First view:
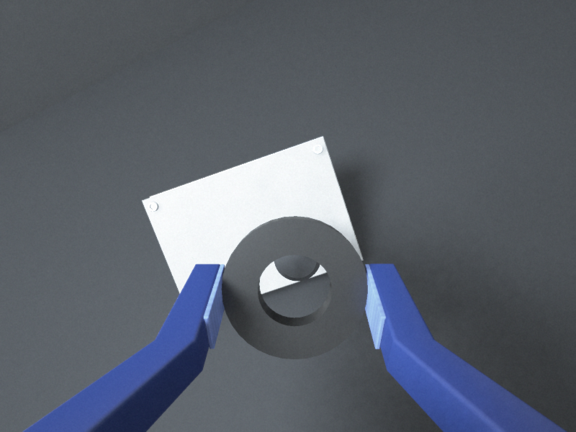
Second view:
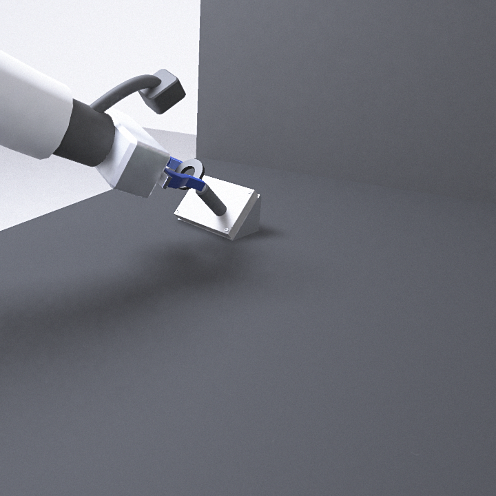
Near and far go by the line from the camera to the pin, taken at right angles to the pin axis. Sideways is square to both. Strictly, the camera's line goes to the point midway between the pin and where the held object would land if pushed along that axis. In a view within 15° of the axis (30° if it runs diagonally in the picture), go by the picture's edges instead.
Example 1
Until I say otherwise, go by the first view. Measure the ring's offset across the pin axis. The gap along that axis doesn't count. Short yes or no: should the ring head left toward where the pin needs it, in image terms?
No

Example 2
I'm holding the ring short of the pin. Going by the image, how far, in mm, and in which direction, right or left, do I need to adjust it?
1 mm, right

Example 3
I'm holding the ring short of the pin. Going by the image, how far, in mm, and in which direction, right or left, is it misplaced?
1 mm, left
